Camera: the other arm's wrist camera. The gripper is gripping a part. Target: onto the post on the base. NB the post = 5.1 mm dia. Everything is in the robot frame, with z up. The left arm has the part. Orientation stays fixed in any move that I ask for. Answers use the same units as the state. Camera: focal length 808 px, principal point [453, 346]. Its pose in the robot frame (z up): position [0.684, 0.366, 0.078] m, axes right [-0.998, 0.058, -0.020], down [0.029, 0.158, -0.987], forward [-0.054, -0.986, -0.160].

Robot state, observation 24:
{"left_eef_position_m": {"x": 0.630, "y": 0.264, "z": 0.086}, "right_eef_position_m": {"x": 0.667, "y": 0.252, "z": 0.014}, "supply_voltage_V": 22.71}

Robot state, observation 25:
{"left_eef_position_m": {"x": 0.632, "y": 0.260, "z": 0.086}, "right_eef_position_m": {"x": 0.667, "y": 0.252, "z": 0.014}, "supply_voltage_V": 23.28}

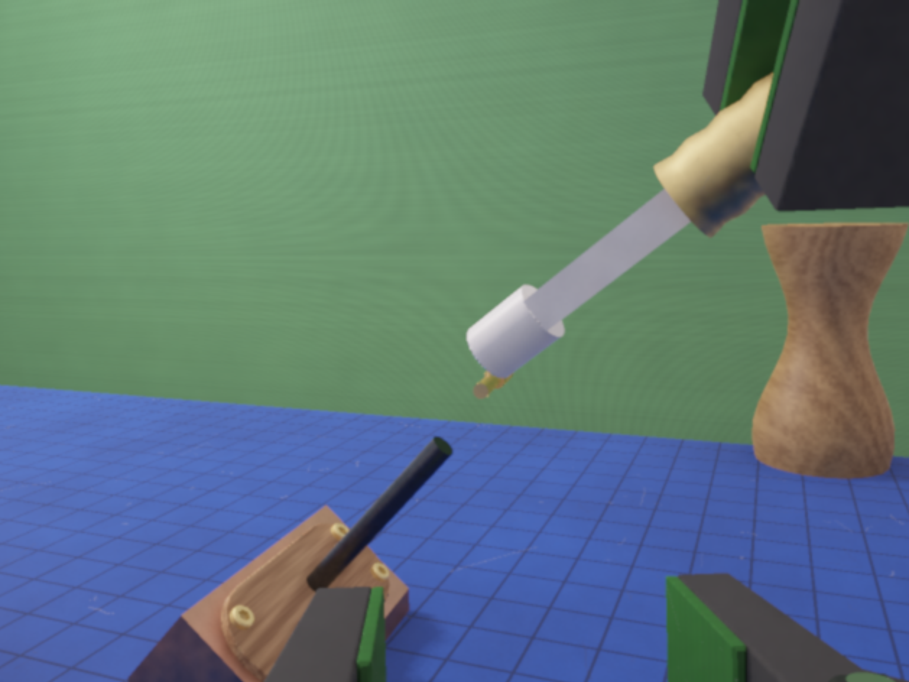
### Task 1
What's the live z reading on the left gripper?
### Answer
0.086
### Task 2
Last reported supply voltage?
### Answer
23.28 V
